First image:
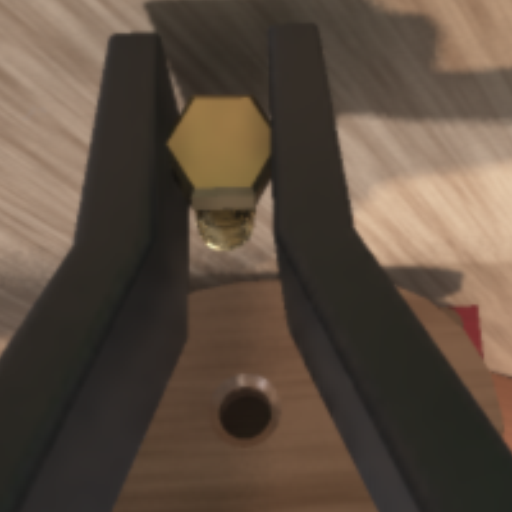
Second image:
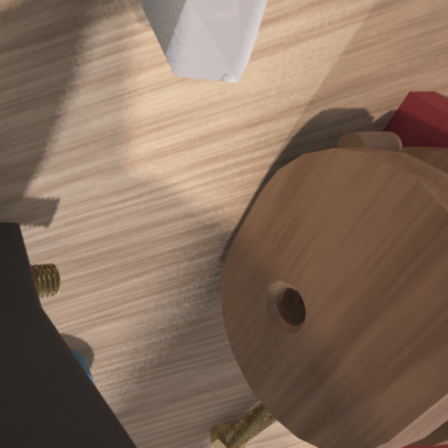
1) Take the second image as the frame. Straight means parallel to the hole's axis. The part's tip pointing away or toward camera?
away
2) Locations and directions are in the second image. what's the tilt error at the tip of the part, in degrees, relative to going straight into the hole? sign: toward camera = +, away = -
-5°
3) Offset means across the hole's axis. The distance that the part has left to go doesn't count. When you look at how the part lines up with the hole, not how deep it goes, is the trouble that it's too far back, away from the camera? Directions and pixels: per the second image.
Yes
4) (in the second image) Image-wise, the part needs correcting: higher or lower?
Lower
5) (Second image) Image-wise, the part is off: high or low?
High
